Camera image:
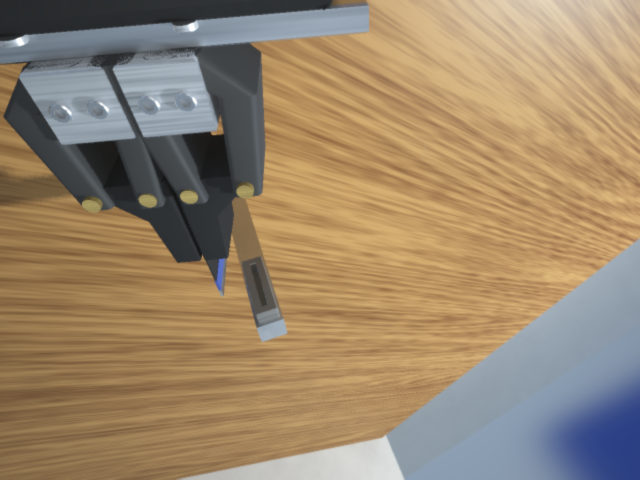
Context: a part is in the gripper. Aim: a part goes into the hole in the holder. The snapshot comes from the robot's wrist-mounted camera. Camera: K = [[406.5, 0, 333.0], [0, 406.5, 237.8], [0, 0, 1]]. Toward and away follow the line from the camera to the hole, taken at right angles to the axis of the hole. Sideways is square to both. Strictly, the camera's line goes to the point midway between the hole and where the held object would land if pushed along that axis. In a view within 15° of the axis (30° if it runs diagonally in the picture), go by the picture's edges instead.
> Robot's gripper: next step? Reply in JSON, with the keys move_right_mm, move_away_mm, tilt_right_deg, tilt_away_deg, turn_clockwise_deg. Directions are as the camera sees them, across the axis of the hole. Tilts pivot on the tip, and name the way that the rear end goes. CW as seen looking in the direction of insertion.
{"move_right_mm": 11.0, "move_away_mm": -9.4, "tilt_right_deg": 0, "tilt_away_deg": 0, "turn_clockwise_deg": -14}
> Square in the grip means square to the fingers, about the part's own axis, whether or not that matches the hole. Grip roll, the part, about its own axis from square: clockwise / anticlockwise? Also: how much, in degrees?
anticlockwise, 2 deg
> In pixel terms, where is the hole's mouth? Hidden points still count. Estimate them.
(258, 283)
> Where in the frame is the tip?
(224, 275)
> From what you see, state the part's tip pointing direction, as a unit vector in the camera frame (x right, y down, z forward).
[0.04, 0.65, 0.76]
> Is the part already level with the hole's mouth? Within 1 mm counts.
yes
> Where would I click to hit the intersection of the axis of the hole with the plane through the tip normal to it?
(258, 283)
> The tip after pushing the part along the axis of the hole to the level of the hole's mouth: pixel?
(224, 275)
